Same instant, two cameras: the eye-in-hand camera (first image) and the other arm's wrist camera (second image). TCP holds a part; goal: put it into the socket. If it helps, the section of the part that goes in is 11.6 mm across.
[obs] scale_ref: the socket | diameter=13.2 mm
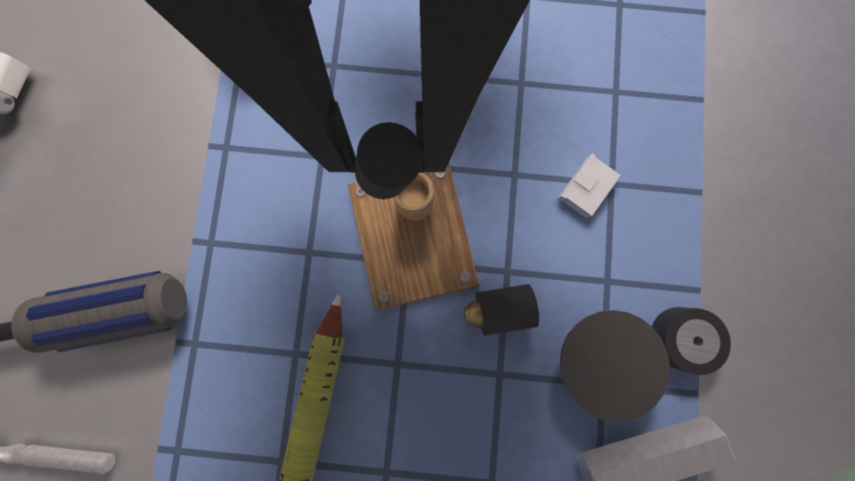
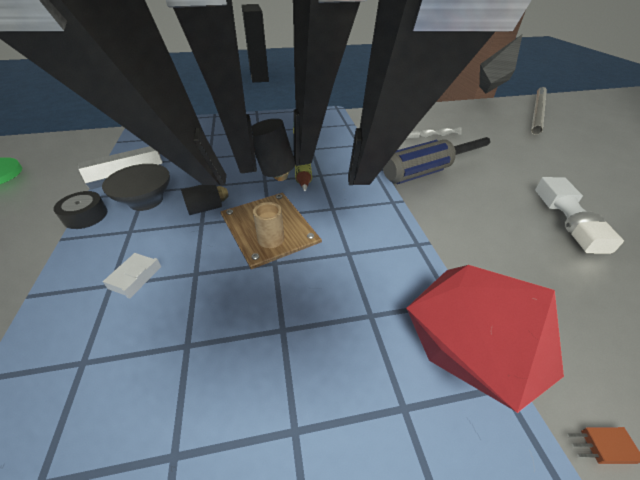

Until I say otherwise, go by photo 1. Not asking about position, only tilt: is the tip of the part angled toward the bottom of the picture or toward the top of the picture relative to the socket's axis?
up
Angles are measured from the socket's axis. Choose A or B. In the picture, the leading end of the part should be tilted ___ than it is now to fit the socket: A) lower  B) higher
A
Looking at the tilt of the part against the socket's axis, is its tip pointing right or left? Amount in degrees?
left, 12 degrees
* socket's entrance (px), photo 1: (412, 190)
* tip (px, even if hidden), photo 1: (381, 175)
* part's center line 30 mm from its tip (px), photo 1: (390, 155)
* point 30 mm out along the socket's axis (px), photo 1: (409, 169)
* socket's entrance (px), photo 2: (267, 210)
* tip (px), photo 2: (282, 177)
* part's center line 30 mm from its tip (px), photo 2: (265, 127)
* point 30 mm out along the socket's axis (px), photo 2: (261, 166)
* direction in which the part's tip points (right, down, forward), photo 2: [0.21, 0.72, 0.66]
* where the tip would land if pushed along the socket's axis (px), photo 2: (284, 207)
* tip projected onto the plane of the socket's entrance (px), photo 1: (387, 189)
